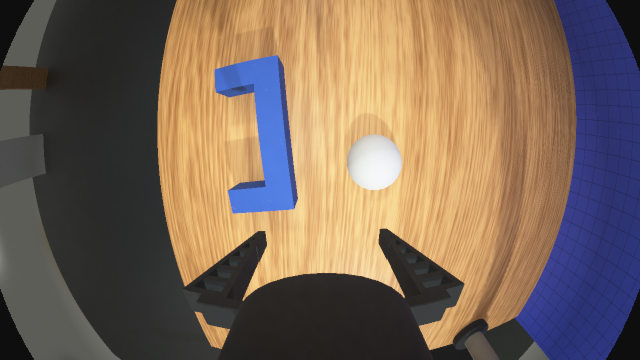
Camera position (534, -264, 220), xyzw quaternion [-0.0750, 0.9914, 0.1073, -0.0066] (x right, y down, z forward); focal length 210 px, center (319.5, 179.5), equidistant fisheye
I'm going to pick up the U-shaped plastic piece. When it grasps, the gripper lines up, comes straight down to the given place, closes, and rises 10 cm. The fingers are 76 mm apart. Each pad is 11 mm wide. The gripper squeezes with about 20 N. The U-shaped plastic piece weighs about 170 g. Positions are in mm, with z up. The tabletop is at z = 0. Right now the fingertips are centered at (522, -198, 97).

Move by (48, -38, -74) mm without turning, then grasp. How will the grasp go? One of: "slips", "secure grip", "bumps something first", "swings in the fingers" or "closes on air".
secure grip

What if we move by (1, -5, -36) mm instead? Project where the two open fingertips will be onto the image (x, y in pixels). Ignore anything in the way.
(276, 212) and (368, 211)

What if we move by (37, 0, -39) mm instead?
(236, 209) and (323, 209)
